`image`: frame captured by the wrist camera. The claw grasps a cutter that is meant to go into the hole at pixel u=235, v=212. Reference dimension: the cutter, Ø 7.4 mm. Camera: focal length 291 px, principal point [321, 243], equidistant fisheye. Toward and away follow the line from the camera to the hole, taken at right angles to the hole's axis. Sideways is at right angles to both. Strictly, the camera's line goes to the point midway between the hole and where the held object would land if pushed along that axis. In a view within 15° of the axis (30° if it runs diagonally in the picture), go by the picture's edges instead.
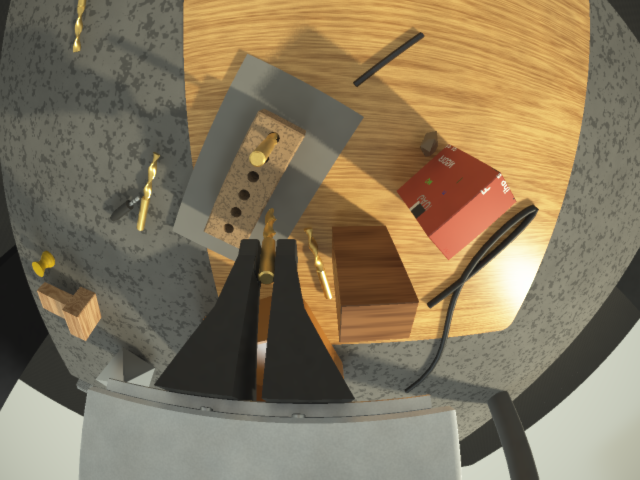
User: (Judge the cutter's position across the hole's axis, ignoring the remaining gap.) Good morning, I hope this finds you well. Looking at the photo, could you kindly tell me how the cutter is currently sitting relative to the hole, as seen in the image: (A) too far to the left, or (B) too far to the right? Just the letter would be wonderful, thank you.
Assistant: B

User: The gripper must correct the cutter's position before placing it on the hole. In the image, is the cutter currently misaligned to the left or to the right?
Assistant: To the right

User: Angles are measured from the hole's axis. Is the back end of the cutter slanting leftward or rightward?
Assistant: It slants rightward.

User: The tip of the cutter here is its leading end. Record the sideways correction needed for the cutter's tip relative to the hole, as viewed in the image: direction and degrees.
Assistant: Right, 5°

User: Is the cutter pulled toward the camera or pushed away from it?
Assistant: pulled

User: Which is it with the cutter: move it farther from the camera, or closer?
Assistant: Move it farther from the camera, 13.1 mm.

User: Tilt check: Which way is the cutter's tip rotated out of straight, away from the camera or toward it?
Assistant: The tip is rotated 3° away from the camera.

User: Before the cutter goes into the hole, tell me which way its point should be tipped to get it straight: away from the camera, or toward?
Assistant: Toward

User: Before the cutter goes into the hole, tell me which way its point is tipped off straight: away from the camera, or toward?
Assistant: Away
